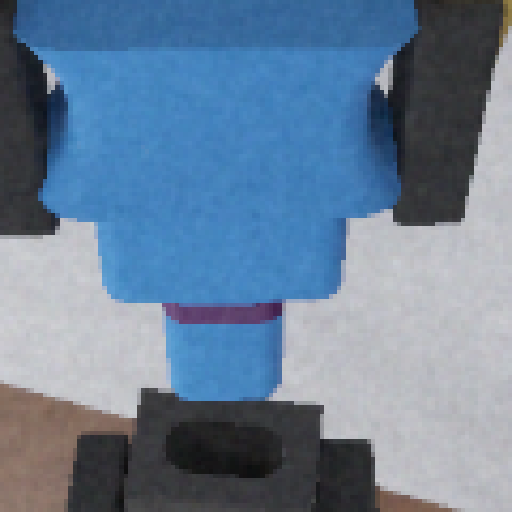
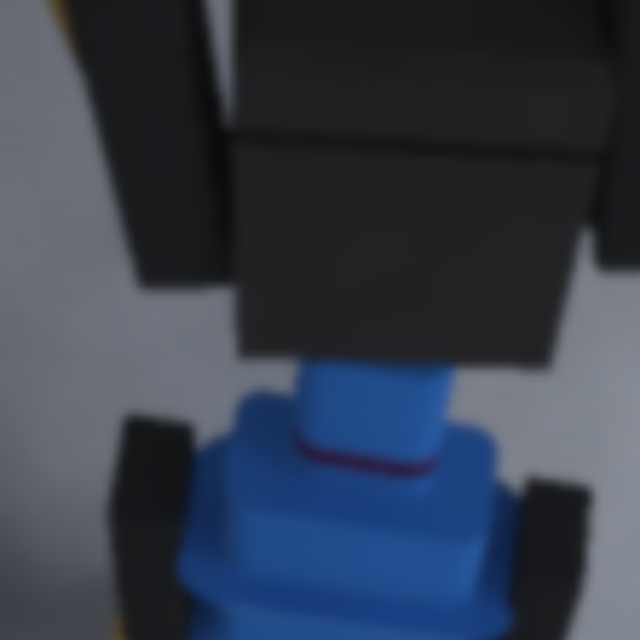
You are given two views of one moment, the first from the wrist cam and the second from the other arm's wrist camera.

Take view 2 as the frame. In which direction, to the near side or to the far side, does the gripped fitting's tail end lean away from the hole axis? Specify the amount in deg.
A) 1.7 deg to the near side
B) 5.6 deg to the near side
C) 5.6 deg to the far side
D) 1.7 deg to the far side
C
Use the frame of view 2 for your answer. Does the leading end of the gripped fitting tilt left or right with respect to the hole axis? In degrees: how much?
right, 0.8 deg
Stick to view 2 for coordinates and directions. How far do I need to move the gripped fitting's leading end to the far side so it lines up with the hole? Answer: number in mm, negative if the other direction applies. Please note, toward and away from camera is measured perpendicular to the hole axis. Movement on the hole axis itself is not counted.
-2.6
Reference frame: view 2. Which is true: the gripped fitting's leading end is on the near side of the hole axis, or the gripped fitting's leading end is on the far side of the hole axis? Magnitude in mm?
far side, 2.6 mm
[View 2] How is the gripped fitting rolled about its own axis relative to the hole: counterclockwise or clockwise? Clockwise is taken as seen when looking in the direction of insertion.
counterclockwise
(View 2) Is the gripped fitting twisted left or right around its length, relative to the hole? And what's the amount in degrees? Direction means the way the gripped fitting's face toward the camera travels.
left, 8.3 deg
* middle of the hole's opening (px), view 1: (224, 448)
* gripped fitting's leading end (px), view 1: (225, 381)
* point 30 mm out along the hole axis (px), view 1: (215, 284)
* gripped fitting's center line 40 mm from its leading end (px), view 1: (217, 69)
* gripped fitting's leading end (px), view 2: (378, 342)
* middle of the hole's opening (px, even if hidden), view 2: (390, 280)
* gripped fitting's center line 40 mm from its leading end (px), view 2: (350, 575)
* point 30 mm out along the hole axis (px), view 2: (366, 518)
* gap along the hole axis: 10.0 mm
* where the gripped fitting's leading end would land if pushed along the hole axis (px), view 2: (387, 250)
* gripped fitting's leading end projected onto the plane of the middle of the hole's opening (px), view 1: (228, 430)
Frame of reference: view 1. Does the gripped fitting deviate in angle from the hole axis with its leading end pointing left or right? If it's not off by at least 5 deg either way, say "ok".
ok
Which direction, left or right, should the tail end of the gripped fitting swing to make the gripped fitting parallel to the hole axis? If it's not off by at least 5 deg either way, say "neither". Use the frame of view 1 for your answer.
neither
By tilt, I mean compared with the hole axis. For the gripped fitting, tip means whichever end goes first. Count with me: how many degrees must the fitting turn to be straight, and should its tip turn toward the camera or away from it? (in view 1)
5.6 degrees, away from the camera.
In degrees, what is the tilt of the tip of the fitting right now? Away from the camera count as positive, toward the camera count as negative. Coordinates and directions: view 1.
-5.6°
